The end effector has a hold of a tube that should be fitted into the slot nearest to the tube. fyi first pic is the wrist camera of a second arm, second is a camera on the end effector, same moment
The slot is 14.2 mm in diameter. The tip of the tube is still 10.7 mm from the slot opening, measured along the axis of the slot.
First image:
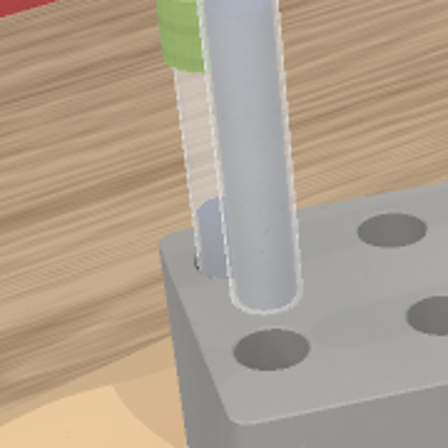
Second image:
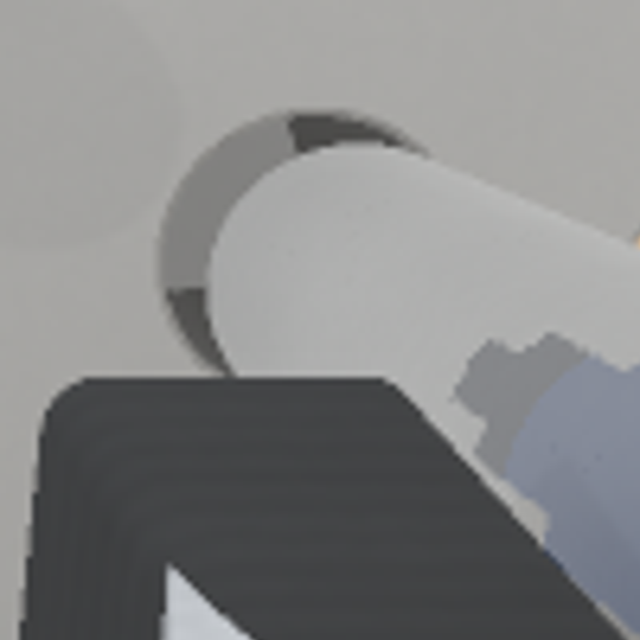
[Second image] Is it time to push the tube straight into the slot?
Yes. It's lined up and straight, so guide it straight in.
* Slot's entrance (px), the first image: x=271, y=347
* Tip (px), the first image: x=267, y=299
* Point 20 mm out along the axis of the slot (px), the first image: x=262, y=255
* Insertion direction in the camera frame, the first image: [0.03, 0.75, 0.66]
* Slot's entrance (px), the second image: x=311, y=259
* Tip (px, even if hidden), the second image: x=349, y=283
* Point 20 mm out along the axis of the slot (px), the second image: x=391, y=309
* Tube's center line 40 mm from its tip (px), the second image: x=556, y=418
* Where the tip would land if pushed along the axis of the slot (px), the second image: x=309, y=257
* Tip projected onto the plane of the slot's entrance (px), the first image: x=272, y=347
